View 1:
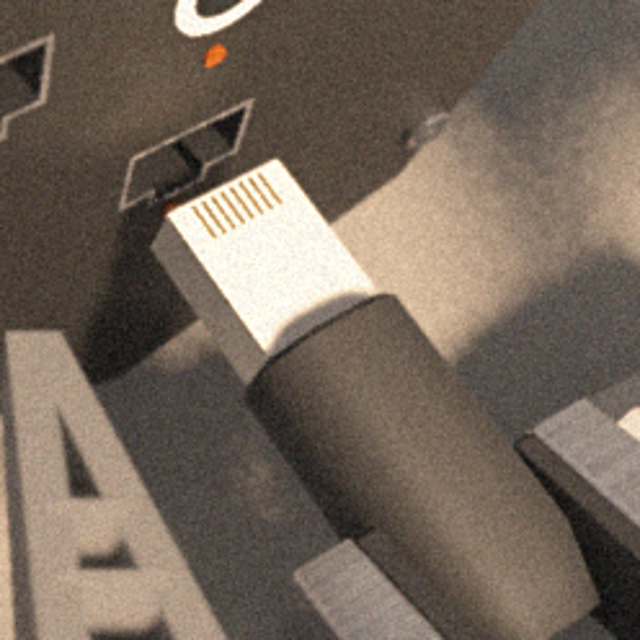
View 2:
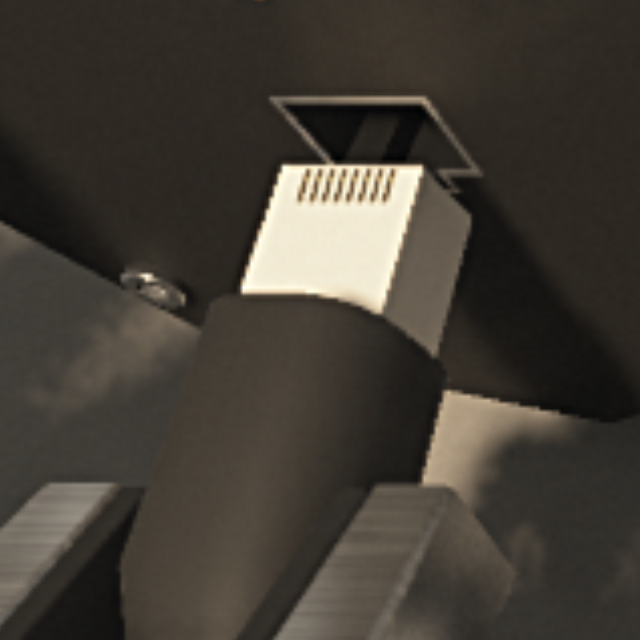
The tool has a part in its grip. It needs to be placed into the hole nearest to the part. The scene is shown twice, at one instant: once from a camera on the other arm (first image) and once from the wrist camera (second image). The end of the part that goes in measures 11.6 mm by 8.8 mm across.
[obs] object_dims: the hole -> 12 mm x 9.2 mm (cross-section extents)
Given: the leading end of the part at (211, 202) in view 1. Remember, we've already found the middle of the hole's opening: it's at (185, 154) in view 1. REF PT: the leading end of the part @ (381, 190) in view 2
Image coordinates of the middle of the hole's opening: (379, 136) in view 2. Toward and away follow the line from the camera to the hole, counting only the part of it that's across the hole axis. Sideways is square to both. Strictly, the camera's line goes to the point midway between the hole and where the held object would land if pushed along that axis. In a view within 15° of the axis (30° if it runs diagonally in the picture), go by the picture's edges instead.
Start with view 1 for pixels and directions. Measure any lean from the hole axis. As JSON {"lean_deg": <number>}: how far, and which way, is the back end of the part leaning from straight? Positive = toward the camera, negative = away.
{"lean_deg": -7}
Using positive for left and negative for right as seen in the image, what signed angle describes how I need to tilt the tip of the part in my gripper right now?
4°
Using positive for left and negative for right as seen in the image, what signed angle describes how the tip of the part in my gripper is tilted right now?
-4°
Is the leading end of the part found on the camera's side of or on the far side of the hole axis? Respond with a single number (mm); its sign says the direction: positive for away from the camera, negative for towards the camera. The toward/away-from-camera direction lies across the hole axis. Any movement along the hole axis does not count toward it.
2
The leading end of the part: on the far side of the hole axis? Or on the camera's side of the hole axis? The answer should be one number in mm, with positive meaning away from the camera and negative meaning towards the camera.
2
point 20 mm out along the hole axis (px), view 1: (331, 329)
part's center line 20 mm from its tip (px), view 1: (350, 393)
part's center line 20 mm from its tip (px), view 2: (320, 394)
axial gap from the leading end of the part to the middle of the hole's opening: 4 mm
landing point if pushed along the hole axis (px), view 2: (397, 156)
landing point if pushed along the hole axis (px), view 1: (183, 167)
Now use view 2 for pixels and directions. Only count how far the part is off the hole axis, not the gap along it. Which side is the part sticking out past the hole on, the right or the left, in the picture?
right
